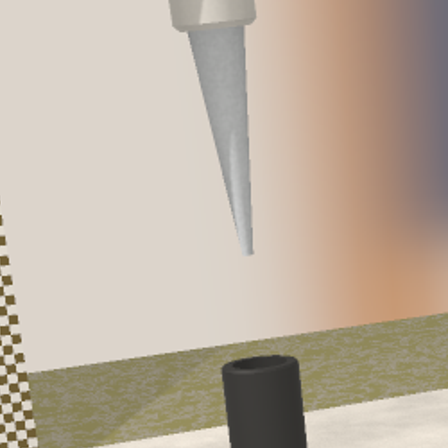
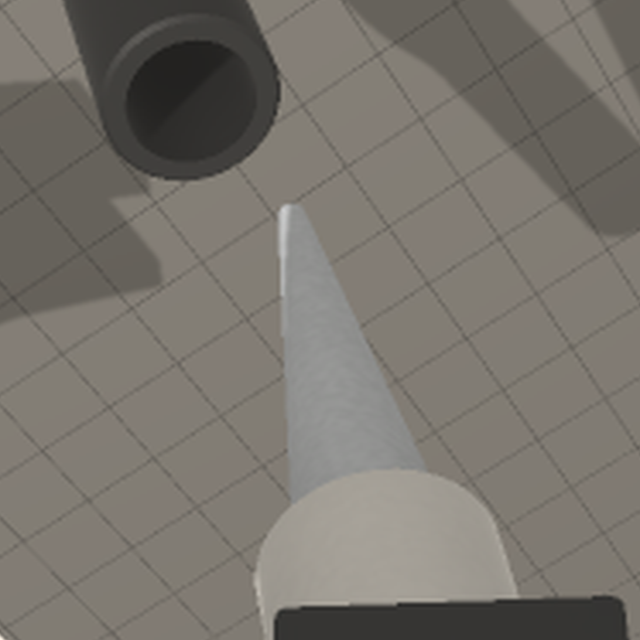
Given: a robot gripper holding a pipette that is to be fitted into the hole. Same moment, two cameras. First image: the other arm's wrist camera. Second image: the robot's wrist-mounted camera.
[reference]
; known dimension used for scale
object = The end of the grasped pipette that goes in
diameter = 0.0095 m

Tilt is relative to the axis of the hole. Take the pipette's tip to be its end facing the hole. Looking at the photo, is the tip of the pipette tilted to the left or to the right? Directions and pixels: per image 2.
To the right.
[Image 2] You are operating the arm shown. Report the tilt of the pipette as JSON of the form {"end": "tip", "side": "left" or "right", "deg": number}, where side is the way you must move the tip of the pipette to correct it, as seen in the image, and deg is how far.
{"end": "tip", "side": "left", "deg": 5}
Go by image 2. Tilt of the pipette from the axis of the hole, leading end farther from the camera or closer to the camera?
Farther
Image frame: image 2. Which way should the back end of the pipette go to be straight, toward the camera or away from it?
Away from the camera, by 2°.
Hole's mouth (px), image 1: (259, 362)
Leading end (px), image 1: (247, 254)
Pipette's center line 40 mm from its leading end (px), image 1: (214, 16)
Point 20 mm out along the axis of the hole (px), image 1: (247, 249)
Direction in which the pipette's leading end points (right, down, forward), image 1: [0.10, 0.94, 0.33]
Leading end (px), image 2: (291, 215)
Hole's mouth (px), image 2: (191, 102)
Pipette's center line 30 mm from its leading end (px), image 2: (355, 472)
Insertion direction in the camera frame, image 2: [-0.20, -0.66, 0.73]
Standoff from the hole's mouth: 18.7 mm
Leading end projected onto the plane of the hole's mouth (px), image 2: (238, 87)
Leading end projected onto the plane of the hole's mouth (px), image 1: (259, 358)
